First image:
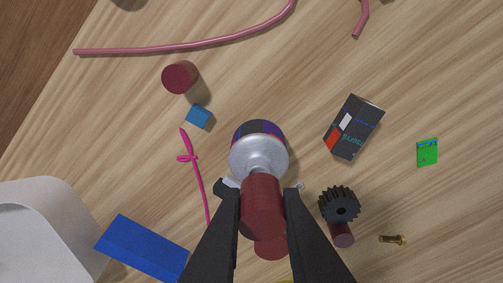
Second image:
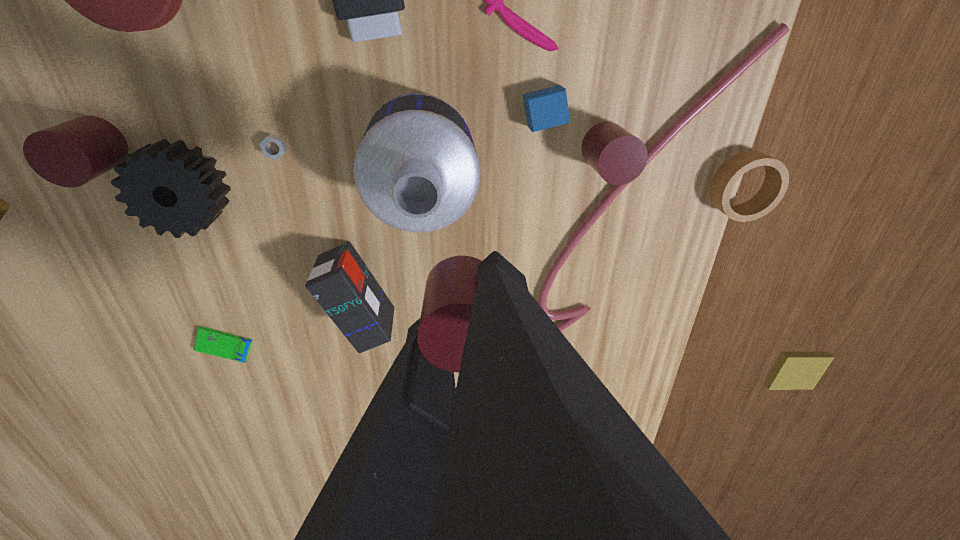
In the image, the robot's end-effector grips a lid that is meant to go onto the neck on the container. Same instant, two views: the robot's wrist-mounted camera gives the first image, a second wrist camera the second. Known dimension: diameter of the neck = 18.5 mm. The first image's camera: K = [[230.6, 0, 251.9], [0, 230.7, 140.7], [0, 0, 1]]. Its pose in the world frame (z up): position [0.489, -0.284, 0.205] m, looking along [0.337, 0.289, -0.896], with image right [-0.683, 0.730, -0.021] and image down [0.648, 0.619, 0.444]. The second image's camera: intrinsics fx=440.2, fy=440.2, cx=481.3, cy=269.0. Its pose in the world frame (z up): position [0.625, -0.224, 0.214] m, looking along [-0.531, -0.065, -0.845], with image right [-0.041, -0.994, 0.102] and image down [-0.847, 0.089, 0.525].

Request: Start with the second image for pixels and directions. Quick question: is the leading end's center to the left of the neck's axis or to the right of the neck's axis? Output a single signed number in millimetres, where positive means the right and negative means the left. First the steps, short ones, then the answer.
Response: Leading end at [462, 287], neck at [417, 195]
Gap along the axis ≈ 40.2 mm
Pushed straight on, it lands at [455, 230]
Its miss has a component of 37.3 px to the right
Scale that way ≈ 2.63 px/mm
Offset = 37.3 / 2.63 = 14.2 mm
Answer: 14.2
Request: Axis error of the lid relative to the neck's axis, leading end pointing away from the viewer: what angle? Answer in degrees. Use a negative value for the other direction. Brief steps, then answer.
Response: If it were straight, the lid would be seen about 34° from end-on
It's seen about 32° from end-on
Its back end leans 34 - 32 = 2° toward the viewer, so its leading end points away from the viewer
Answer: 2
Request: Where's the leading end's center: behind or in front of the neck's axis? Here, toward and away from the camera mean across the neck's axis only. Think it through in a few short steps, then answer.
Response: The second image: leading end at [462, 287], neck at [417, 195]
The first image: leading end at [260, 187], neck at [258, 176]
Let g be the gap along the axis, d the offset away from the second image's camera, and s the offset to the right in the second image
s ≈ 14.2 mm
In the second image it looks 27.3 mm out along the axis: 0.38 g + 0.92 d - 0.1 s = 27.3
In the first image it looks 6.4 mm out along the axis: 0.57 g - 0.56 d - 0.6 s = 6.4
Solving: g = 40.4 mm, d = 14.5 mm
Answer: behind
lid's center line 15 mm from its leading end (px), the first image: [261, 208]
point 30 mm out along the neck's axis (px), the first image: [258, 203]
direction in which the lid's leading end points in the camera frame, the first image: [0.00, -0.52, 0.85]
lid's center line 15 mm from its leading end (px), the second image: [461, 314]
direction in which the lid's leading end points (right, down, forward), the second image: [-0.03, -0.49, 0.87]
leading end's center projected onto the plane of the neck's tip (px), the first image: [260, 153]
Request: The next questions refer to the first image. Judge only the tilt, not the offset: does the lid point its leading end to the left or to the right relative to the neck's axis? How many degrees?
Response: 1° left
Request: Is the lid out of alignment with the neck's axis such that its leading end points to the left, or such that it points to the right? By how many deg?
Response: 1° left
